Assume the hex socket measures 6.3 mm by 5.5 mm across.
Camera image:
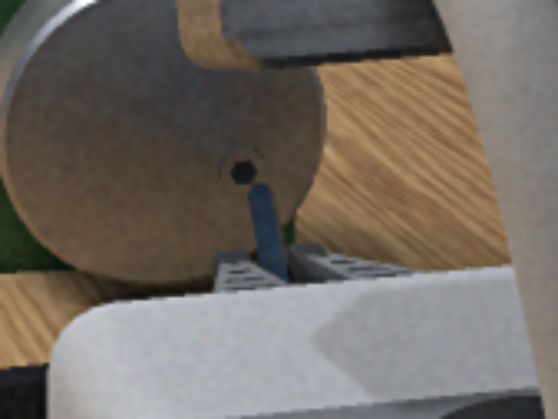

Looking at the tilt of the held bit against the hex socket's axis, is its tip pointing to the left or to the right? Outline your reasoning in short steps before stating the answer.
Tip at [260, 193]
50 mm back along its center line: [275, 267]
If it were straight, that would be at [319, 281]
The difference has a component of 43.7 px to the left
At about 5.23 px/mm, that's 43.7 / 5.23 = 8.4 mm
Its rear end leans asin(8.4 / 50) = 10° that way, so its tip points to the right
Answer: Right
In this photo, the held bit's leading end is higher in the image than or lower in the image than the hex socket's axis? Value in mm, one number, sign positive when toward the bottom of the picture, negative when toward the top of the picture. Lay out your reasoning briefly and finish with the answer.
Tip at [260, 193], hex socket at [243, 172]
Gap along the axis ≈ 16.5 mm
Pushed straight in, it lands at [243, 169]
Its miss has a component of 3.6 px toward the top of the picture
Scale that way ≈ 4.28 px/mm
Offset = 3.6 / 4.28 = 0.8 mm
Answer: -0.8
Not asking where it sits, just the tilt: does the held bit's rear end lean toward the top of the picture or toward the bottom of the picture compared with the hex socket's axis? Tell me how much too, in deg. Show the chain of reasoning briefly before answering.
Tip at [260, 193]
50 mm back along its center line: [275, 267]
If it were straight, that would be at [319, 281]
The difference has a component of 13.1 px toward the top of the picture
At about 4.89 px/mm, that's 13.1 / 4.89 = 2.7 mm
Its rear end leans asin(2.7 / 50) = 3° that way, so its tip points toward the bottom of the picture
Answer: Up, 3°
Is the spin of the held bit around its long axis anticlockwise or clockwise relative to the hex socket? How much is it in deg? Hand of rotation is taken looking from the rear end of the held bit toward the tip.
Unclear from this view: somewhere between 6° clockwise and 27° anticlockwise. I'd look again from closer, or from another side.
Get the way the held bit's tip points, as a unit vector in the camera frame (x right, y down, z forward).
[0.16, -0.25, 0.95]
